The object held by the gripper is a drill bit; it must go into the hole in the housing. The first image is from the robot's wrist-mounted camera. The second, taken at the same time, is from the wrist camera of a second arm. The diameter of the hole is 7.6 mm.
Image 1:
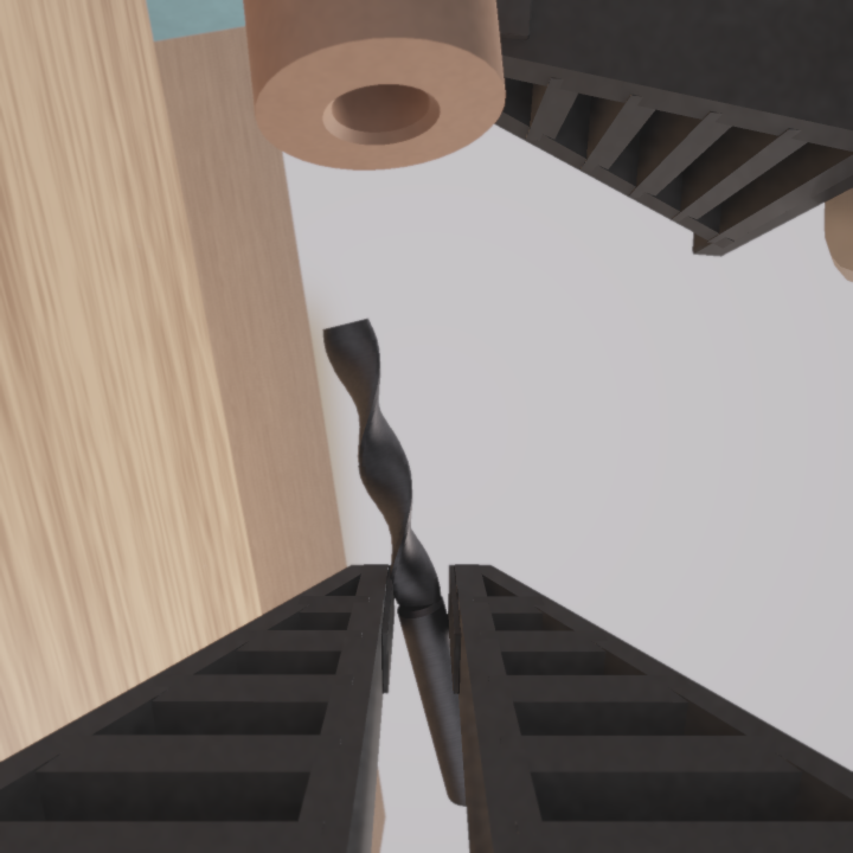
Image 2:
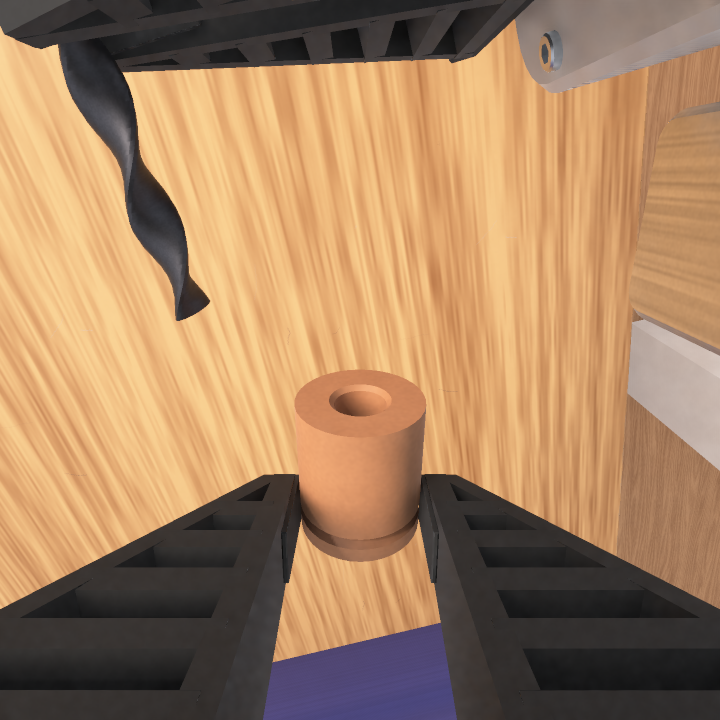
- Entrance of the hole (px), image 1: (382, 117)
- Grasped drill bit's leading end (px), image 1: (345, 323)
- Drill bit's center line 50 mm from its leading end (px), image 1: (442, 688)
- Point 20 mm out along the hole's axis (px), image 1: (408, 375)
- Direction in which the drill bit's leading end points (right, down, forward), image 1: [-0.23, -0.95, -0.20]
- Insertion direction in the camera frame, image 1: [-0.10, -0.99, -0.01]
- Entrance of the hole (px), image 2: (360, 399)
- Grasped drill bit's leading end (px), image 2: (193, 310)
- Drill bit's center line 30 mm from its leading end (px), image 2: (96, 81)
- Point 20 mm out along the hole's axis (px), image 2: (360, 263)
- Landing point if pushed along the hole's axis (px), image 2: (203, 377)
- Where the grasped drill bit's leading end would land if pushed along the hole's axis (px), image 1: (335, 228)
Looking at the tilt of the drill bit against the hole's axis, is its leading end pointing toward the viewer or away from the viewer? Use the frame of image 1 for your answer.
Toward
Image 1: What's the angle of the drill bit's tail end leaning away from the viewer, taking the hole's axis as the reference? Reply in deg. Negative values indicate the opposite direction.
10.5
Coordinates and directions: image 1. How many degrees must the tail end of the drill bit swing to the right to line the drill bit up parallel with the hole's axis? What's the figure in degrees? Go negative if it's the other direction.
-8.6
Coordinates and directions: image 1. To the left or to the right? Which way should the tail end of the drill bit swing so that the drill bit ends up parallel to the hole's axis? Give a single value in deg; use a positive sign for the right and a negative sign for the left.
-8.6
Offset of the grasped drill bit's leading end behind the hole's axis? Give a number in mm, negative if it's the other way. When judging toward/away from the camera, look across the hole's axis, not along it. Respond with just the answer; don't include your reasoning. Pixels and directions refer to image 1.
24.8
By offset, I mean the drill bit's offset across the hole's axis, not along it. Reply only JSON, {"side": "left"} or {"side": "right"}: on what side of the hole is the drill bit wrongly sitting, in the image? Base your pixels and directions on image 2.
{"side": "left"}
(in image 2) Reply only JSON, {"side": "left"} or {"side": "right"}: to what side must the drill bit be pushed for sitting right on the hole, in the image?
{"side": "right"}
